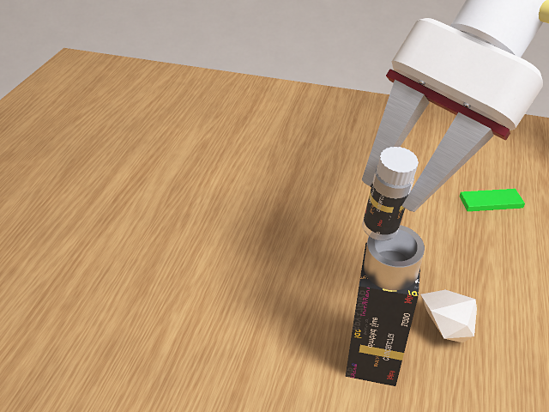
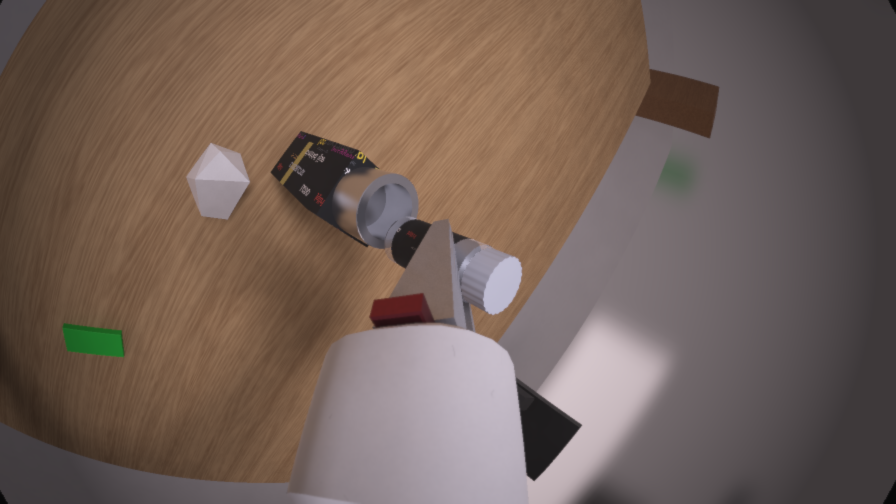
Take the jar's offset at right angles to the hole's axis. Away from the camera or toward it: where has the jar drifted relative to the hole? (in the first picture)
Away from it
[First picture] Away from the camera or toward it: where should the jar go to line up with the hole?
Toward it
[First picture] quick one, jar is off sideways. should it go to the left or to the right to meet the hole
to the right
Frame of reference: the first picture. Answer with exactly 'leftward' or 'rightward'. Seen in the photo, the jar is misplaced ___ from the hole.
leftward
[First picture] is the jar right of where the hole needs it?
no
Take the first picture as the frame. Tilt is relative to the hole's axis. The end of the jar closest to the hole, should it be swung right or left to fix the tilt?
It should be swung right.
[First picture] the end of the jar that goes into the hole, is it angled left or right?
left
